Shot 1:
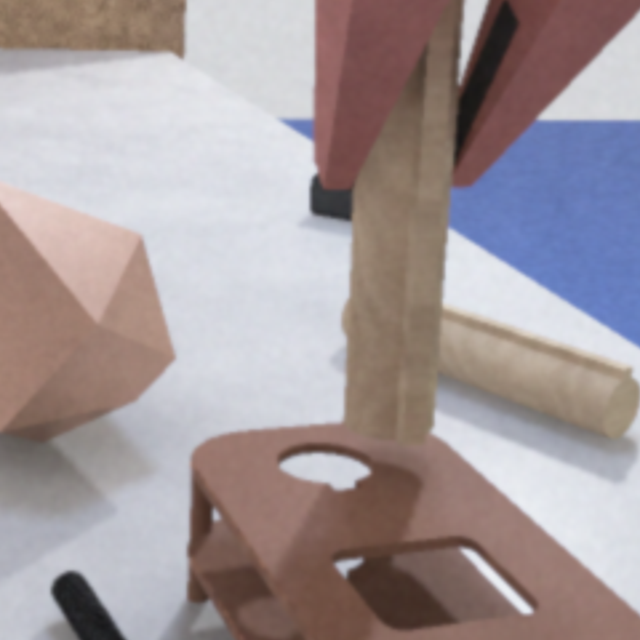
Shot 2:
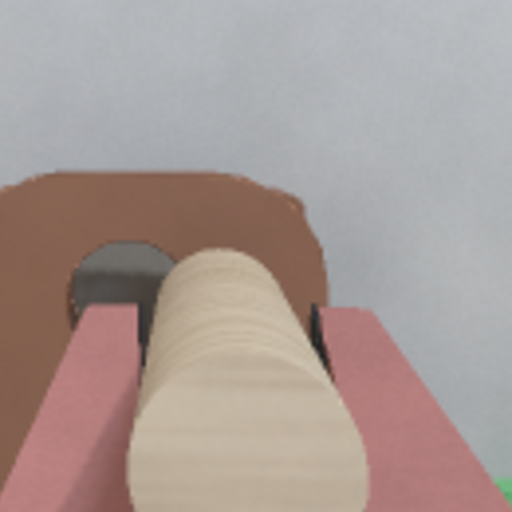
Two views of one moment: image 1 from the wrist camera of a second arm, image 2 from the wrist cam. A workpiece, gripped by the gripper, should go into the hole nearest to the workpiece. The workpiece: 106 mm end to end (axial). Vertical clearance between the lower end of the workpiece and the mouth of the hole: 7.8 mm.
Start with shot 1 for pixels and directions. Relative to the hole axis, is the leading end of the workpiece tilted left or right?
Right

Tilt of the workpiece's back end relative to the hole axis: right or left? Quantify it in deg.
Left, 1.7°

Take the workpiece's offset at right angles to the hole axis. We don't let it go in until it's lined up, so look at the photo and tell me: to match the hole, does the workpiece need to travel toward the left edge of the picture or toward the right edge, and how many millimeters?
Toward the left edge, 12 mm

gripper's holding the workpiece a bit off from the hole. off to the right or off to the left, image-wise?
to the right

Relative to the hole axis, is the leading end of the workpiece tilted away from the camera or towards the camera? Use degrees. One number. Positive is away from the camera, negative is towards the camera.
0.8

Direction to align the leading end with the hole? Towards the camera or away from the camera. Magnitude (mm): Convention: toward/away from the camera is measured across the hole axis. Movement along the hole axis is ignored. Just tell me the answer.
Towards, 6 mm

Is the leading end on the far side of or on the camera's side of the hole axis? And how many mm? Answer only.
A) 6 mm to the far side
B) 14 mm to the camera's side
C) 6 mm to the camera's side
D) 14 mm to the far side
A
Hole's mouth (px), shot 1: (325, 461)
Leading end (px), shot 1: (388, 422)
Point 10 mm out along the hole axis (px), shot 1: (328, 417)
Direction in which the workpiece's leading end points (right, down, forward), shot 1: [-0.04, 0.93, 0.38]
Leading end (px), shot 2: (220, 313)
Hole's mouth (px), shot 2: (129, 305)
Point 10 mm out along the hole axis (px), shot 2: (128, 313)
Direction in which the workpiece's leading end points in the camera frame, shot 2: [0.15, 0.08, 0.99]
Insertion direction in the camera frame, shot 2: [0.12, 0.08, 0.99]
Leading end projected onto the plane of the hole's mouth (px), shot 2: (217, 307)
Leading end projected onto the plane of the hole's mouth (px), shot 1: (385, 456)

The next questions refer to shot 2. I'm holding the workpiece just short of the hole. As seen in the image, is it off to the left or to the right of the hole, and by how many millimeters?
To the right, 14 mm
